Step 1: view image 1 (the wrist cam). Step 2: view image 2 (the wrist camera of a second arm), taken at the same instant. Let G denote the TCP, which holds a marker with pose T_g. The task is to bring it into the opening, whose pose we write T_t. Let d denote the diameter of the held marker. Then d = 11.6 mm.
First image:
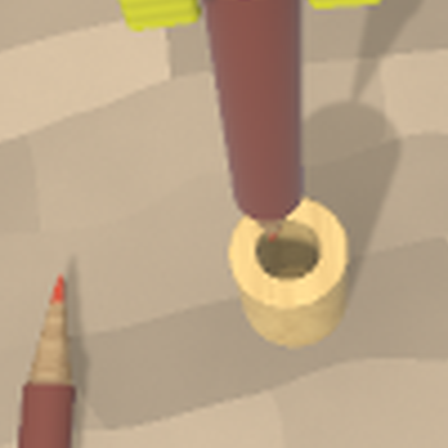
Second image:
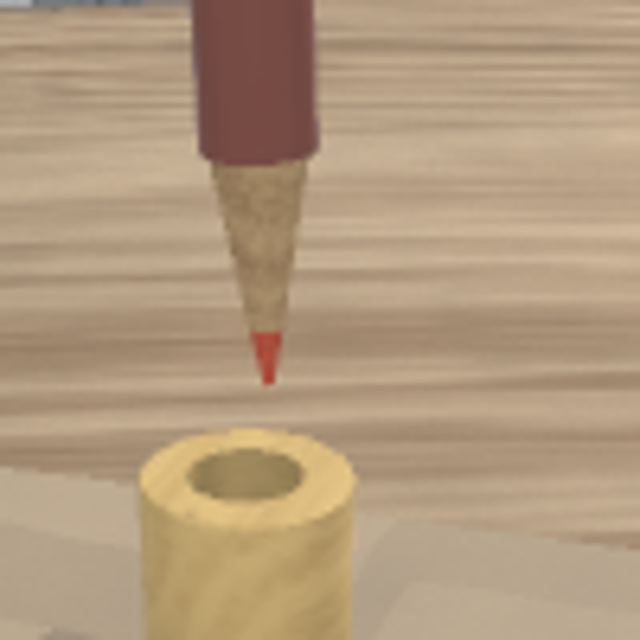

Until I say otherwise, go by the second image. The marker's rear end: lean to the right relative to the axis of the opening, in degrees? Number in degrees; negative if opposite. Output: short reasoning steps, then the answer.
Leading end at (268, 383)
30 mm back along its center line: (256, 97)
If it were straight, that would be at (266, 96)
The difference has a component of 10.2 px to the left
At about 10.55 px/mm, that's 10.2 / 10.55 = 1.0 mm
Its rear end leans asin(1.0 / 30) = 2° that way, so its leading end points to the right
Answer: -2

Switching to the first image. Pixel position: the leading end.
(272, 236)

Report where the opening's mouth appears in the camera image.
(288, 250)

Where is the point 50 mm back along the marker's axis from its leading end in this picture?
(263, 131)

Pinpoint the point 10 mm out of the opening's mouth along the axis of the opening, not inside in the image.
(286, 234)

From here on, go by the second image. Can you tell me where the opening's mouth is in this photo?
(245, 475)

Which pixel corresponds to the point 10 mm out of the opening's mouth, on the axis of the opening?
(244, 387)

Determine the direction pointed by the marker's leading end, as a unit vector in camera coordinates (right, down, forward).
[0.04, 0.86, 0.51]

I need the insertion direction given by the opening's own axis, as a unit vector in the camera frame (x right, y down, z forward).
[0.01, 0.86, 0.50]

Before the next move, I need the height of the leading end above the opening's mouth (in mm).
10.7 mm

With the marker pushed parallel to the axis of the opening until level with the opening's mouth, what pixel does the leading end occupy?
(269, 477)

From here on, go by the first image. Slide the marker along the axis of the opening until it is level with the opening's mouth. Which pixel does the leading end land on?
(275, 253)
